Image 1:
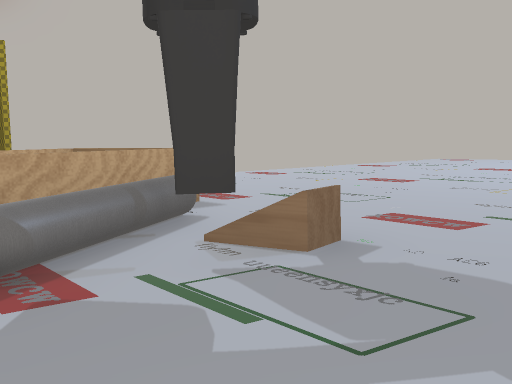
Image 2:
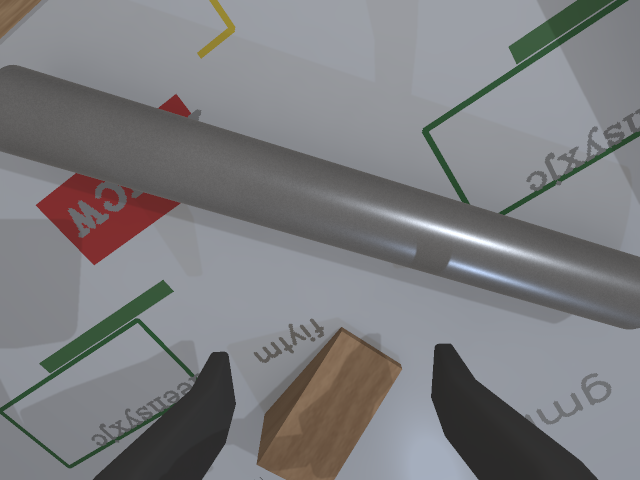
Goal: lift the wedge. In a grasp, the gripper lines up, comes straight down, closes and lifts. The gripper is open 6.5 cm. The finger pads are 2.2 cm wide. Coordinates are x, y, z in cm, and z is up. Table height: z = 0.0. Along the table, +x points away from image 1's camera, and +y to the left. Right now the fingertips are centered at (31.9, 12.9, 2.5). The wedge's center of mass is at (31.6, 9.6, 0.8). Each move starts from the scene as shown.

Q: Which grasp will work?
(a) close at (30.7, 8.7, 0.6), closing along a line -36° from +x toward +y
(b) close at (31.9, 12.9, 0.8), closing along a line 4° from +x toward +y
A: (a)

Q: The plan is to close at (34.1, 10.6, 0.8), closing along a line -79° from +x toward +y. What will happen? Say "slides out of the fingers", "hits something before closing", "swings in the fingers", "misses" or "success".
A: slides out of the fingers

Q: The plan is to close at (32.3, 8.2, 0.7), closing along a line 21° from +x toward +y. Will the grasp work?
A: No.

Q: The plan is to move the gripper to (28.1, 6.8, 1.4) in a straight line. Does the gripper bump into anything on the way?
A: Yes

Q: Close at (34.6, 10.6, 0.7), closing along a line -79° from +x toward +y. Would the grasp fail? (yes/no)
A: yes

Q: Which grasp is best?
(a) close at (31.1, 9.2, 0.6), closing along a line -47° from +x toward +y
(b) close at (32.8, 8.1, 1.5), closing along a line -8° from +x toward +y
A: (a)

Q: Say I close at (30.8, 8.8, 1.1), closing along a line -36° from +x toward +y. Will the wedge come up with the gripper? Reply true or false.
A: true

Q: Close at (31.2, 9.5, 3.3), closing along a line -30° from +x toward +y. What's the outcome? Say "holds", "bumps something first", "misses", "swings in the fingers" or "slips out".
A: misses

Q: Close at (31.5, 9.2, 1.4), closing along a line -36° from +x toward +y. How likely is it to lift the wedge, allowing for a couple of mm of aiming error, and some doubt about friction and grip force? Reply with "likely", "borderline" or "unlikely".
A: likely

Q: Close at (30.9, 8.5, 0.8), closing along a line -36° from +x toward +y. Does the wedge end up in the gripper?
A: Yes.
